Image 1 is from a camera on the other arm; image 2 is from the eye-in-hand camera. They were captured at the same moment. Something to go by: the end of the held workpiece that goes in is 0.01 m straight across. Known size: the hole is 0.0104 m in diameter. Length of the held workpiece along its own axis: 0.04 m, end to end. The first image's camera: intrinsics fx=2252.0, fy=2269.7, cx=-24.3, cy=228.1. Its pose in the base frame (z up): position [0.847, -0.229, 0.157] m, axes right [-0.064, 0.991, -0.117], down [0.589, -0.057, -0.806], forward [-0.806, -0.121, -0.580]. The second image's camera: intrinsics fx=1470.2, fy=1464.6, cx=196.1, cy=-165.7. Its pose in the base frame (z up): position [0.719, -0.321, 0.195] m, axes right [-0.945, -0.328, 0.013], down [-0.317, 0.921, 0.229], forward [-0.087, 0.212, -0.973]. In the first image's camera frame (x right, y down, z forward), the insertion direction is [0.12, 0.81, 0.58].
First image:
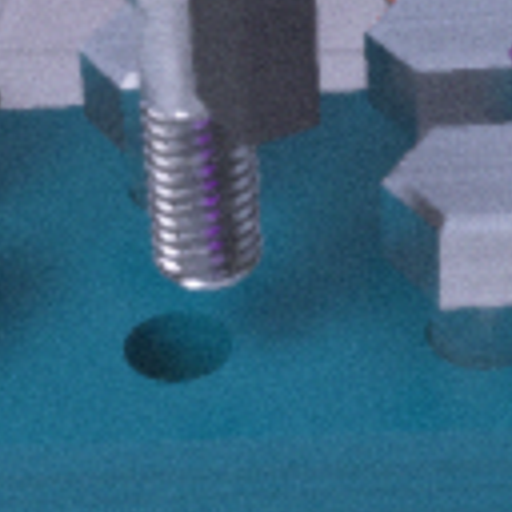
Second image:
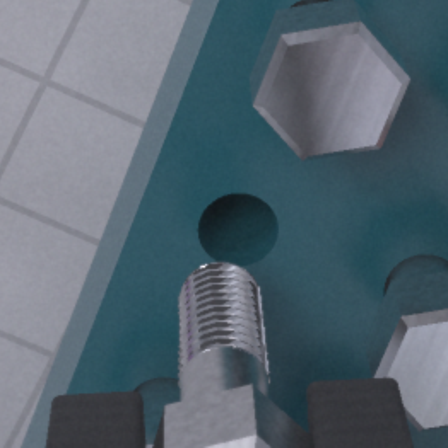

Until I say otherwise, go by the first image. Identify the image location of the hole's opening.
(178, 346)

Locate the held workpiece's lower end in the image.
(208, 258)

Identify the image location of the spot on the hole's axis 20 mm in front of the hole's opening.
(163, 170)

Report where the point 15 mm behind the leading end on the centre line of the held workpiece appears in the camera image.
(198, 118)

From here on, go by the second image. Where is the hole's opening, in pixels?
(238, 230)

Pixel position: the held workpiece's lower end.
(219, 296)

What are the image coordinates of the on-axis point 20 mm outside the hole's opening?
(245, 315)

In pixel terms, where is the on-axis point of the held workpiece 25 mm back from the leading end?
(226, 423)

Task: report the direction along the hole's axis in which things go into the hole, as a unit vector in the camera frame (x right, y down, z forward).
[-0.01, -0.23, 0.97]

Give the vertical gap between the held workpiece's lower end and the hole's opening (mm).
11 mm

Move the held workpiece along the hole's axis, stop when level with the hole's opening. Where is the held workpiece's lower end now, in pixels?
(217, 249)

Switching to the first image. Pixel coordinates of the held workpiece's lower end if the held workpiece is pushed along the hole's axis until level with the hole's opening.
(215, 355)

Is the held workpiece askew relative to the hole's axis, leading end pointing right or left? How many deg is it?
0°

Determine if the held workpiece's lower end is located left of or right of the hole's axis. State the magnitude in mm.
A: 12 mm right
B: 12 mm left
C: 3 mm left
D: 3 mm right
D

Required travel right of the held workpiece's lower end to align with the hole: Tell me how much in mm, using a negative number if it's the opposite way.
-3

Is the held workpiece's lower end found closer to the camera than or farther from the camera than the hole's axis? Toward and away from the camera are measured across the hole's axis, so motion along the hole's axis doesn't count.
closer

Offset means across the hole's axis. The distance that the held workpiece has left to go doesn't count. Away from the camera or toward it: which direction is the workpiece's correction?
Away from the camera.

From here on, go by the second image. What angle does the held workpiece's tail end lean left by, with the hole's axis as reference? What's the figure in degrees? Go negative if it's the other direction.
0
